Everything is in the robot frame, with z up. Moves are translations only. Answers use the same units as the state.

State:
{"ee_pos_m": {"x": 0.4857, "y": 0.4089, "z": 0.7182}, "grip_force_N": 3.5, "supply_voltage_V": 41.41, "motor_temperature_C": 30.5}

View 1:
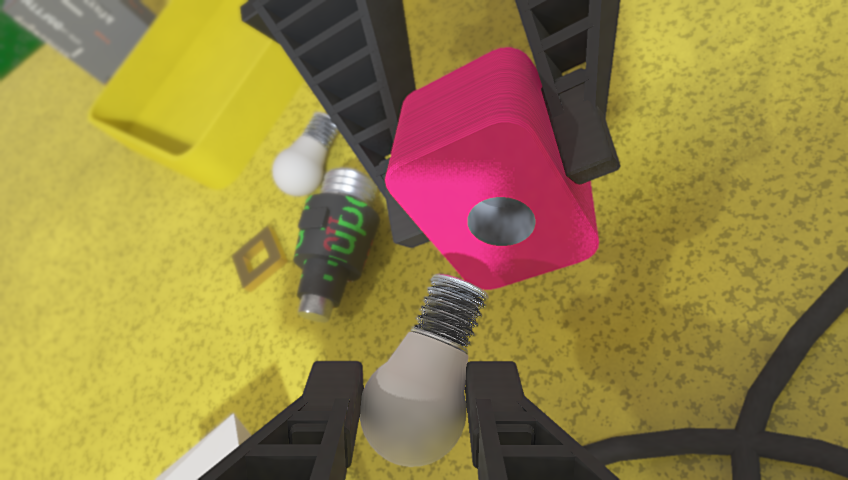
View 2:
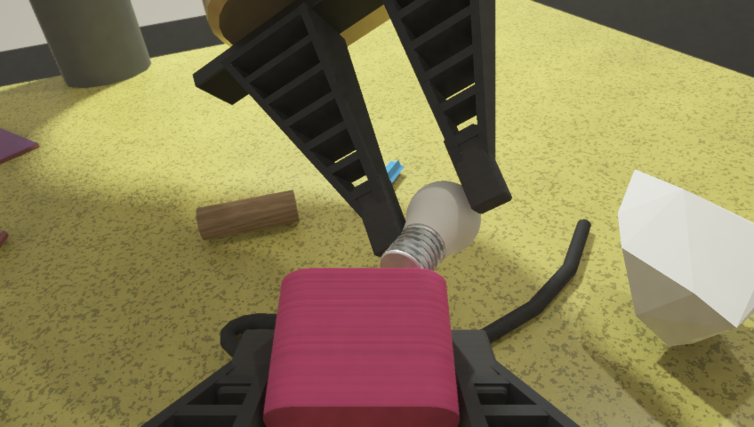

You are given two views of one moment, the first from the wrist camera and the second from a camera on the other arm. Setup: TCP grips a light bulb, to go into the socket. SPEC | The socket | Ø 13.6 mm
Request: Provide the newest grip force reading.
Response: 3.5 N
